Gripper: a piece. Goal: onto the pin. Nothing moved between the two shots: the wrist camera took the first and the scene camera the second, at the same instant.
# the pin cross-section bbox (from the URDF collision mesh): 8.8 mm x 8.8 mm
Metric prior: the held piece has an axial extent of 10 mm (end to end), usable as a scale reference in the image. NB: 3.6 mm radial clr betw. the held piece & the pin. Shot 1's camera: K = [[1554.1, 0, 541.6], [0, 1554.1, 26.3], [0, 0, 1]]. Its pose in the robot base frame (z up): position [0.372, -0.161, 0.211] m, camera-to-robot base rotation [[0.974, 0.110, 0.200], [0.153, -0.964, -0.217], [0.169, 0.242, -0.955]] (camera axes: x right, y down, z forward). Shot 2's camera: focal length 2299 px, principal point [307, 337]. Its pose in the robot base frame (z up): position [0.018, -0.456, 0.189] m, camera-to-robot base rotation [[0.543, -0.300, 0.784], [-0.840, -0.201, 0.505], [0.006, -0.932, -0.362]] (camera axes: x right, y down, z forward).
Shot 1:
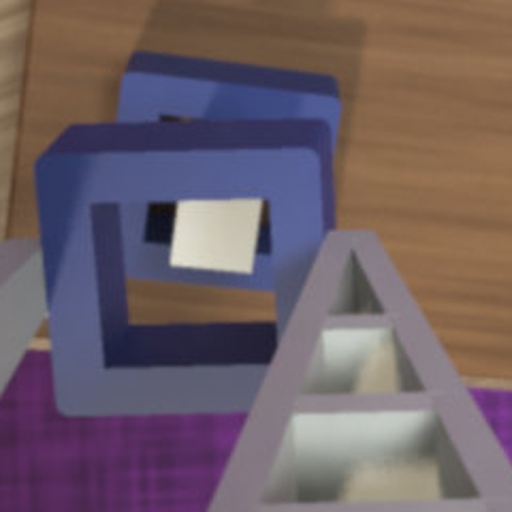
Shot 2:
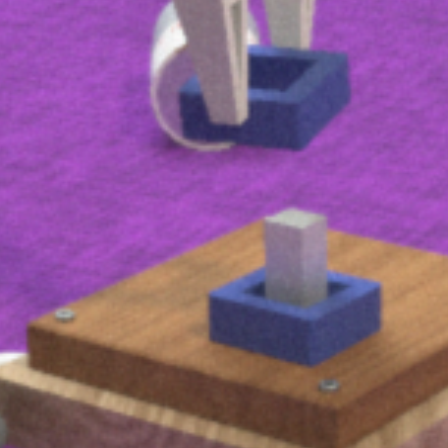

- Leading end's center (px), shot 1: [206, 245]
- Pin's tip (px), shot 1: [216, 231]
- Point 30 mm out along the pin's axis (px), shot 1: [205, 353]
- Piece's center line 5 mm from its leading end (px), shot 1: [195, 265]
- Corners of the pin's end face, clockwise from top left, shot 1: [180, 189], [262, 198], [251, 272], [170, 264]
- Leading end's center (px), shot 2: [267, 119]
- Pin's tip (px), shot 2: [295, 218]
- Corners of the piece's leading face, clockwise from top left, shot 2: [180, 139], [235, 89], [353, 100], [302, 152]
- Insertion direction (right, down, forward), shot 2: [-0.01, 0.93, 0.36]
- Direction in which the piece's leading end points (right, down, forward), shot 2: [0.07, 0.88, 0.47]
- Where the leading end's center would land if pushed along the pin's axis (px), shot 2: [267, 214]
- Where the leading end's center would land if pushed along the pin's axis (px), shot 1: [212, 179]

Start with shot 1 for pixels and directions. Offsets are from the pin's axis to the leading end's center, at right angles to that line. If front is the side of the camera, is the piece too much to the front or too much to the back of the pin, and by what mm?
Too much to the front, 5.9 mm.

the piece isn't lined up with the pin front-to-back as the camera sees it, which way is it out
forward, toward the camera

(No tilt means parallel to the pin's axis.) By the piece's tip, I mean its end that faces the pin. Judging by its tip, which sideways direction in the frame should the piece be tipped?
Left

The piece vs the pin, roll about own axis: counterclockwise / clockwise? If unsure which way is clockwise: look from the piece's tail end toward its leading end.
Counterclockwise

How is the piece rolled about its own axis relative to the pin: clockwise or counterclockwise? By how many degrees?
Counterclockwise, 11°

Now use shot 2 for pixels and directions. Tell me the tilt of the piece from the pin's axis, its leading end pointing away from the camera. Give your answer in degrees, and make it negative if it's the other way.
7

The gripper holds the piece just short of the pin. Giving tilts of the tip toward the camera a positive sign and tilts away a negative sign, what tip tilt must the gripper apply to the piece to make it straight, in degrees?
+7°

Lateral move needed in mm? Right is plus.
5.5 mm

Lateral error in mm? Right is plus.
-5.5 mm
